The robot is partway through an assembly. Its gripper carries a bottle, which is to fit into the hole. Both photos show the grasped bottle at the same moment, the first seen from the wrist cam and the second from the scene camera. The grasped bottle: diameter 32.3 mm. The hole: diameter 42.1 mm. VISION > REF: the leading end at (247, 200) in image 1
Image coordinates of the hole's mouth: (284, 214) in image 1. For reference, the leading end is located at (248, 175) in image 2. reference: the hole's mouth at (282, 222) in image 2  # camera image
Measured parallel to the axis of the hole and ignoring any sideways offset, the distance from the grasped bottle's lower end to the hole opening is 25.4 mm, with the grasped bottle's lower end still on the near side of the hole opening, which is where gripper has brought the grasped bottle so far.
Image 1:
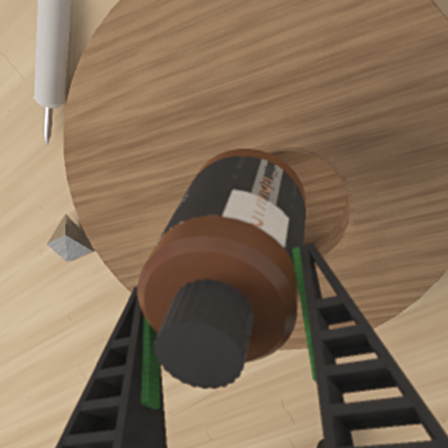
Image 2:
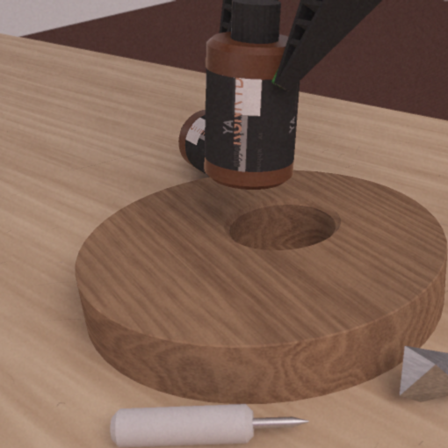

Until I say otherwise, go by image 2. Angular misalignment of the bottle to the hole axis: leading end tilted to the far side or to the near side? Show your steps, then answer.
If it were straight, the bottle would be seen about 68° from end-on
It's seen about 70° from end-on
Its tail end leans 70 - 68 = 2° to the far side, so its leading end points to the near side
Answer: Near side
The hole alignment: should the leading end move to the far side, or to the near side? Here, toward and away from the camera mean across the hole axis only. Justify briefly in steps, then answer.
Image 2: leading end at (248, 175), hole at (282, 222)
Image 1: leading end at (247, 200), hole at (284, 214)
Let g be the gap along the axis, d the offset away from image 2's camera, and s the offset to the right in image 2
s ≈ -11.5 mm
In image 2 it looks 17.9 mm out along the axis: 0.9 g + 0.44 d + 0.01 s = 17.9
In image 1 it looks -10.7 mm across the axis (right is positive): 1.0 d - 0.04 s = -10.7
Solving: g = 25.5 mm, d = -11.2 mm
Answer: Far side
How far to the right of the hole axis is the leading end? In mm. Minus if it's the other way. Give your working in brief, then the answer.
Leading end at (248, 175), hole at (282, 222)
Gap along the axis ≈ 25.4 mm
Pushed straight in, it lands at (253, 237)
Its miss has a component of 29.7 px left
Scale that way ≈ 2.58 px/mm
Offset = 29.7 / 2.58 = 11.5 mm
Answer: -11.5
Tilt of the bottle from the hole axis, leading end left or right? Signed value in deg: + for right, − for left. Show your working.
Leading end at (248, 175)
50 mm back along its center line: (255, 33)
If it were straight, that would be at (237, 35)
The difference has a component of 17.7 px right
At about 3.01 px/mm, that's 17.7 / 3.01 = 5.9 mm
Its tail end leans asin(5.9 / 50) = 7° that way, so its leading end points left
Answer: -7
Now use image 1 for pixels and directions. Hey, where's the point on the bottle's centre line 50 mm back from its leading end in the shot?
(210, 317)
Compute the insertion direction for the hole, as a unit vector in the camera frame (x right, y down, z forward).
[0.25, -0.40, 0.88]
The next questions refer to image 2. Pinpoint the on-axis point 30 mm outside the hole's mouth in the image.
(278, 150)
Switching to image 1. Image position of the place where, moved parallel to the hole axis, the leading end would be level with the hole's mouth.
(259, 174)
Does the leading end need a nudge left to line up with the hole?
No
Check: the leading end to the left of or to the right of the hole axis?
Left
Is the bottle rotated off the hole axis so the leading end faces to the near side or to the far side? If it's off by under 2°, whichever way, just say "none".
Near side
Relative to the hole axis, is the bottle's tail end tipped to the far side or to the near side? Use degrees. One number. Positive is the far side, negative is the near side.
7
